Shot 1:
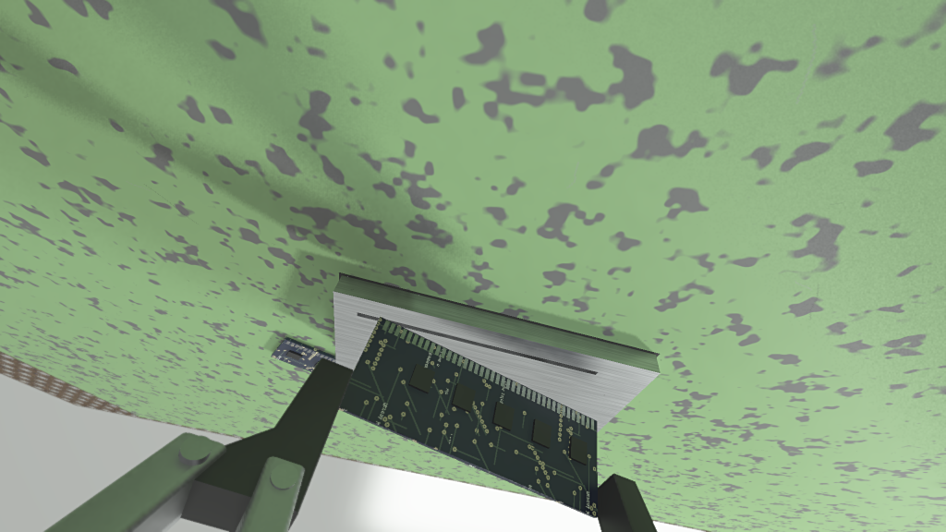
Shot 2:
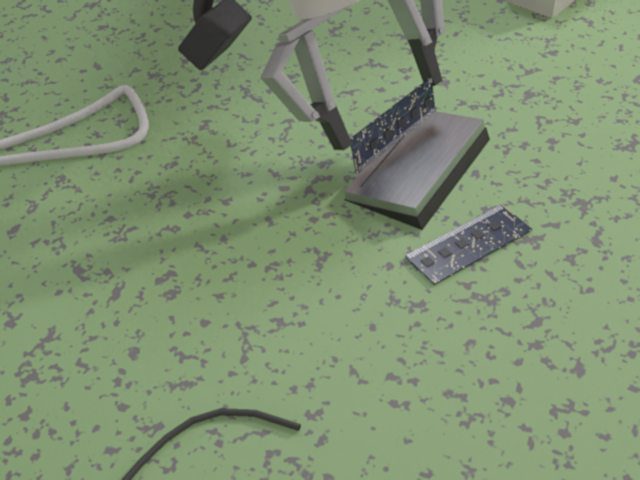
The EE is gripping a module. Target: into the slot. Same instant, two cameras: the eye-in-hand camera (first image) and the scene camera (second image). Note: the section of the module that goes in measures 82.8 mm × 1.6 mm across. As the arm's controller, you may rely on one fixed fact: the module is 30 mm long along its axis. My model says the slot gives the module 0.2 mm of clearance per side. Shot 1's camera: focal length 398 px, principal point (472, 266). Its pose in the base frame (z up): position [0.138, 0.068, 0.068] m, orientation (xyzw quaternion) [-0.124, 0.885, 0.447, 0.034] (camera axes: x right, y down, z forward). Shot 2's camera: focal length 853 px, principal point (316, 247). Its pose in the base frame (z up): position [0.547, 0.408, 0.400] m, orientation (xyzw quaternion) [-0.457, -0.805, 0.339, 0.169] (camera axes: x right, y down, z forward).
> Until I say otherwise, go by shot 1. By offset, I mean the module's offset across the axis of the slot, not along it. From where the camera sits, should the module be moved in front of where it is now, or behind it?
in front
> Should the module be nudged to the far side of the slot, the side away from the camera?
No
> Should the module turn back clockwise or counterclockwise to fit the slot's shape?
counterclockwise
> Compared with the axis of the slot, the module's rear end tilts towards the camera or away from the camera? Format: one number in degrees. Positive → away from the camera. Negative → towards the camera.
1
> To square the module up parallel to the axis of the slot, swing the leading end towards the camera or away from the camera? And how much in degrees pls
Away, 1°
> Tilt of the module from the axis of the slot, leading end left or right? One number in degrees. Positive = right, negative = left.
4
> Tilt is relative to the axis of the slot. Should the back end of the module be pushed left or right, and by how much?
Right, 4°
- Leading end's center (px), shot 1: (494, 372)
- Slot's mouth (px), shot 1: (478, 344)
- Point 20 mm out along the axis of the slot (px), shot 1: (470, 399)
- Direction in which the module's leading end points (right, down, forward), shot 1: [0.21, -0.68, 0.70]
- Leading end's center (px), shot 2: (396, 141)
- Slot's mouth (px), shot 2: (388, 153)
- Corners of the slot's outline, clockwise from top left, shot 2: (413, 123), (415, 123), (362, 186), (360, 185)
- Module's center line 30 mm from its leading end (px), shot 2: (391, 107)
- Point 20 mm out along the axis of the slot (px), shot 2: (385, 130)
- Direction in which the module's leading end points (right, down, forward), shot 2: [0.19, 0.69, 0.70]
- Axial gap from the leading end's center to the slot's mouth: 6.8 mm
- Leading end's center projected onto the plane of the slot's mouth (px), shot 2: (397, 149)
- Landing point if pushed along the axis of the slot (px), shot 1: (496, 355)
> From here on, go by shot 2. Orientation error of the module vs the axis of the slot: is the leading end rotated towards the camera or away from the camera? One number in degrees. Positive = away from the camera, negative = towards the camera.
5
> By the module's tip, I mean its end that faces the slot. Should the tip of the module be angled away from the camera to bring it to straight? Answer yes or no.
no
